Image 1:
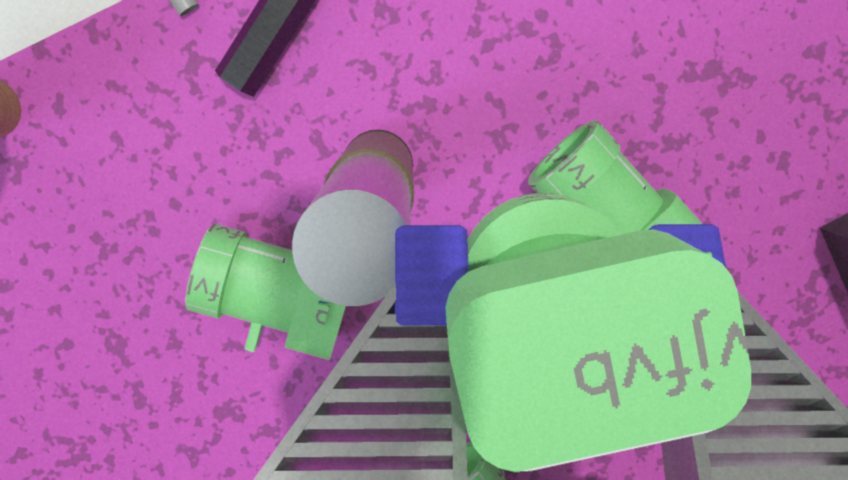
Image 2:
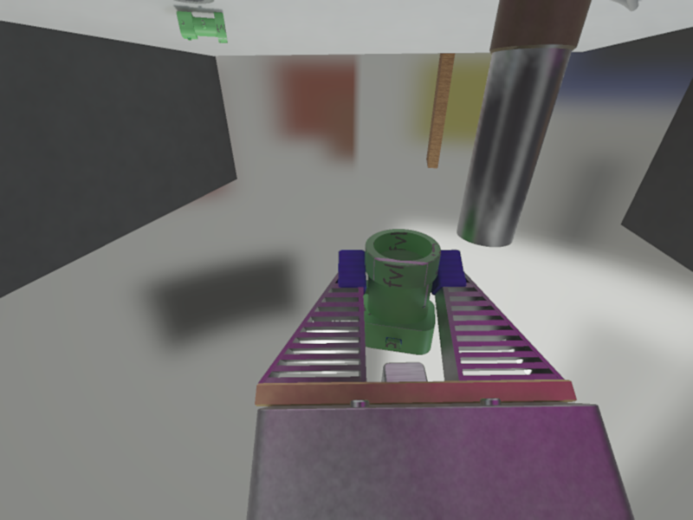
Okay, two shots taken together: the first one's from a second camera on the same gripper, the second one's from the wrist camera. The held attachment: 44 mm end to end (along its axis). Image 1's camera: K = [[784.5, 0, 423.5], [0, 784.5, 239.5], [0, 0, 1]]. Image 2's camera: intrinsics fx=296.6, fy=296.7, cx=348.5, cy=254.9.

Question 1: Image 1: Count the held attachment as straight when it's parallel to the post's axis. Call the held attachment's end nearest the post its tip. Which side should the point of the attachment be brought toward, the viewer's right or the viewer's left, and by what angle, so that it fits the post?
The viewer's left, 1.6°
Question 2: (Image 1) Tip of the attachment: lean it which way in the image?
Left
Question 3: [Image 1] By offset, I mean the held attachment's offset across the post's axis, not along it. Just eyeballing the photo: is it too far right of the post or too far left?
It's too far right.
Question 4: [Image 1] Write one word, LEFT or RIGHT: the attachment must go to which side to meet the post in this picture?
LEFT
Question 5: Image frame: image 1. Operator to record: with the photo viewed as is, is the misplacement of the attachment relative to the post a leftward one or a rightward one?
Rightward
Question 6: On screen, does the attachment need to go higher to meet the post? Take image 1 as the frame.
Yes
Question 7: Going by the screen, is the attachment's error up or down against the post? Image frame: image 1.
The error is down on the screen.
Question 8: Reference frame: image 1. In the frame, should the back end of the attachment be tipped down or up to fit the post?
down
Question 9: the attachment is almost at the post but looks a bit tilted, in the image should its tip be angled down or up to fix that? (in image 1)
its tip should be angled up.
